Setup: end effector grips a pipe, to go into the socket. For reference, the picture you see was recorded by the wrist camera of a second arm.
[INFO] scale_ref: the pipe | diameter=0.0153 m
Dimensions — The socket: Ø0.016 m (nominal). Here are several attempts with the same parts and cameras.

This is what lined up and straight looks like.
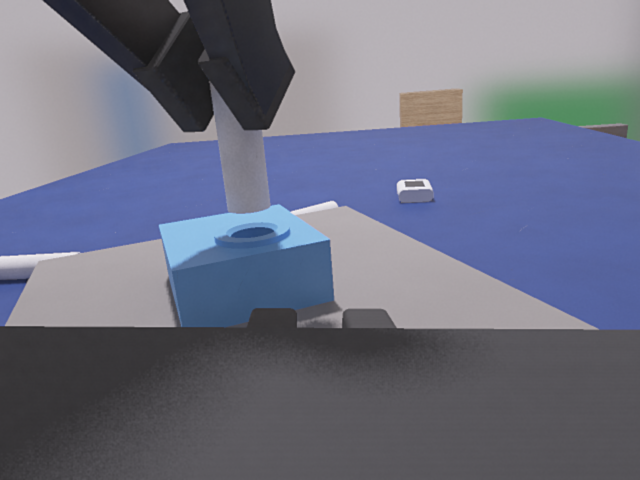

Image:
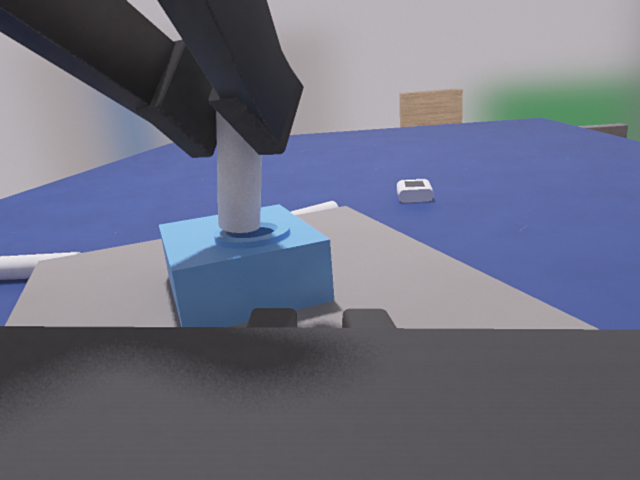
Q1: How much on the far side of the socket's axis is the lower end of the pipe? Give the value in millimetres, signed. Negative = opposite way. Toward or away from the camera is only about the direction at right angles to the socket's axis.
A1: 1.9
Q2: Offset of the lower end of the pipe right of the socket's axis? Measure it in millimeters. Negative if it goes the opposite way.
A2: -4.3
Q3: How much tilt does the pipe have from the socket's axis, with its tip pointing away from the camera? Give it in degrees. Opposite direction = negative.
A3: 6.2
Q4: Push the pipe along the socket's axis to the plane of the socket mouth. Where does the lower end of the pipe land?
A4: (240, 229)
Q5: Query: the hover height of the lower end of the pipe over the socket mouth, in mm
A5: 1.9

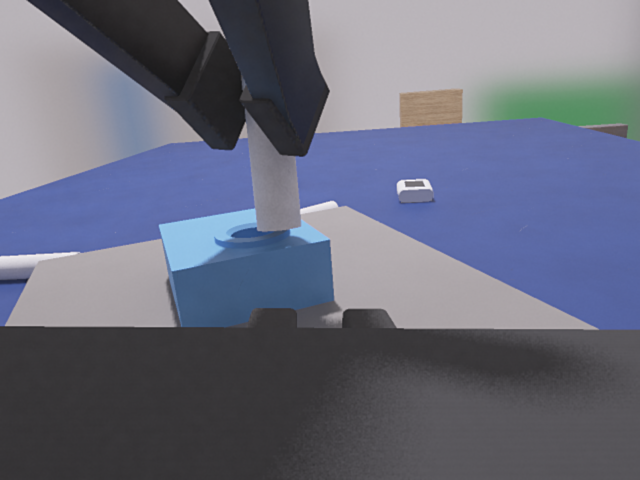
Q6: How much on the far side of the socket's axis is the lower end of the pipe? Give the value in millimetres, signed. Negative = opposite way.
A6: -10.3
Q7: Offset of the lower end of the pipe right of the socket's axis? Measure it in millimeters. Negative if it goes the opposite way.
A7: 9.7
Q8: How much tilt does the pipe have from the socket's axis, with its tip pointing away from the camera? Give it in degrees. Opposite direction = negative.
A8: -10.8
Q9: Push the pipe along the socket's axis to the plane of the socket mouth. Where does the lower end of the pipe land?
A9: (280, 235)
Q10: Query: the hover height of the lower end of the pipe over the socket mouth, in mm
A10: 2.6

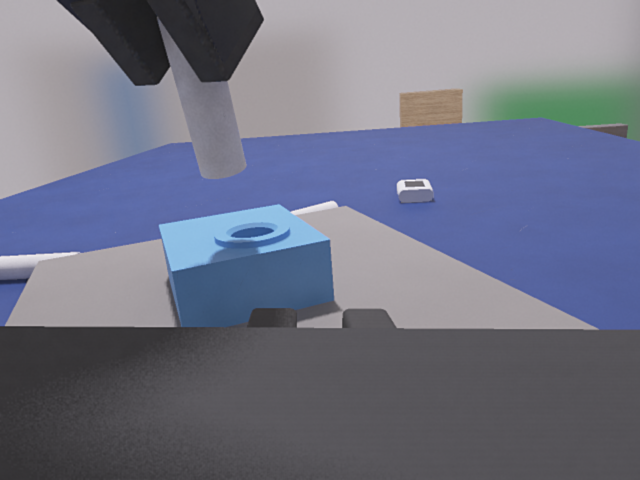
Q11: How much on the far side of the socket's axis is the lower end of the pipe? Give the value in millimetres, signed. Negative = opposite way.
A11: -6.8
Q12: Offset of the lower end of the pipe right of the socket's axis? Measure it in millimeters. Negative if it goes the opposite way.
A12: -6.9
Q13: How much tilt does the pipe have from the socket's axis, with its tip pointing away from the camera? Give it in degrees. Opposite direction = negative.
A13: 11.7
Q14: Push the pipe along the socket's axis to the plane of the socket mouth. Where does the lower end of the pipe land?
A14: (233, 237)
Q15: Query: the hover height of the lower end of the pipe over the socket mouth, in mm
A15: 24.0

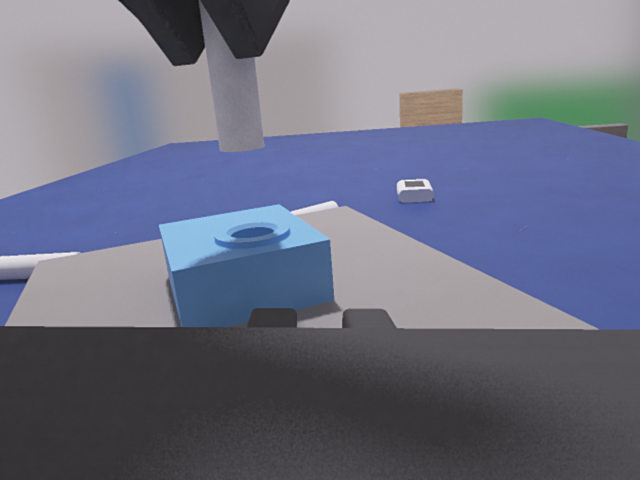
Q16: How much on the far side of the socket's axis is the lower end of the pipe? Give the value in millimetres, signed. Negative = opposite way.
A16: 0.3
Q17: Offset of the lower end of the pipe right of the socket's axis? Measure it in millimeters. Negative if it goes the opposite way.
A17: 0.2
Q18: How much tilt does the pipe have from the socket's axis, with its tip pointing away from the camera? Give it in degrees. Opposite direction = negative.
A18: 0.4
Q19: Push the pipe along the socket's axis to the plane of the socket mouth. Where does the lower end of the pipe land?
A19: (252, 229)
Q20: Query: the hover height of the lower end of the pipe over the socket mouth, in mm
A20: 29.5

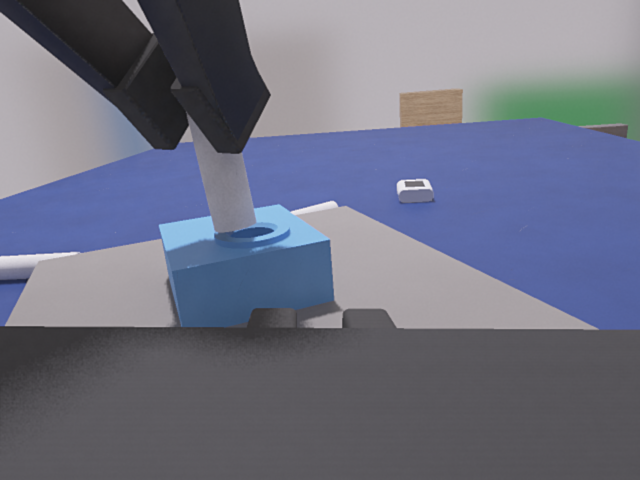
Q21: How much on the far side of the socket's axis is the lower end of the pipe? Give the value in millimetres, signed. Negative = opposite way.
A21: -1.4
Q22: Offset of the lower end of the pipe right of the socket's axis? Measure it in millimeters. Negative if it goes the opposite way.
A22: -5.6
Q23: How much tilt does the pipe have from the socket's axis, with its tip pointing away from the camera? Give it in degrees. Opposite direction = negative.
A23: -4.2
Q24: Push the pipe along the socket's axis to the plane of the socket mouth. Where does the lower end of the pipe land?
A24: (236, 232)
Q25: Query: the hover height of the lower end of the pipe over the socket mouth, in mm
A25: 2.6

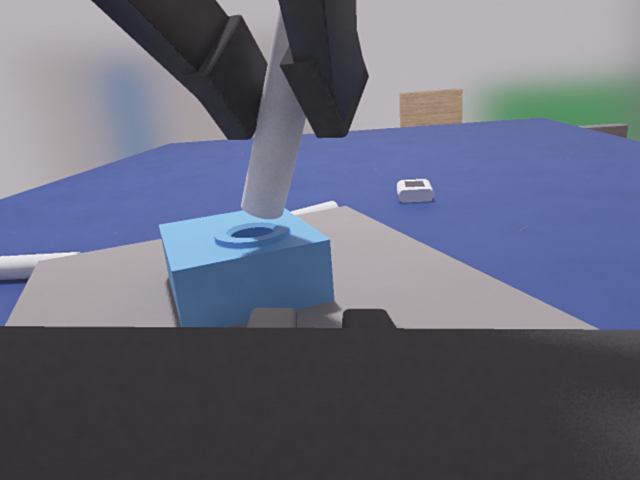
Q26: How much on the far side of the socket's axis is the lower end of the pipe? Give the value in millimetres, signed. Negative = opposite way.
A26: -0.7
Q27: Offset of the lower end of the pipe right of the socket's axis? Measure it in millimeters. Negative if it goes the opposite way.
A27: 4.6
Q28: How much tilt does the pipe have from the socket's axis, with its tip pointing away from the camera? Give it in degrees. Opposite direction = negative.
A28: 13.6
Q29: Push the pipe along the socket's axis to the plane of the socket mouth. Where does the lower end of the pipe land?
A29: (264, 228)
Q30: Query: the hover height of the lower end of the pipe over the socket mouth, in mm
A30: 7.5

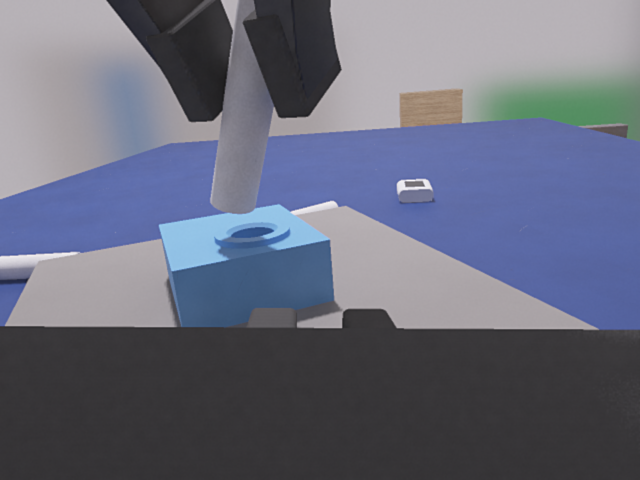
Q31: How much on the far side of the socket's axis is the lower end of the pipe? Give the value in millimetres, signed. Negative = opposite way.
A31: -6.2
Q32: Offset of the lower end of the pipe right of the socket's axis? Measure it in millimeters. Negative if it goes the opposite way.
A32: -5.4
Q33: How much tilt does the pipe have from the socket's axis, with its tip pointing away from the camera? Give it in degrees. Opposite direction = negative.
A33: 12.8
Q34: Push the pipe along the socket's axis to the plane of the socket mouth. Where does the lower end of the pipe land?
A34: (237, 236)
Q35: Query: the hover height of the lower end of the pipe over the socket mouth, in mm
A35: 11.9
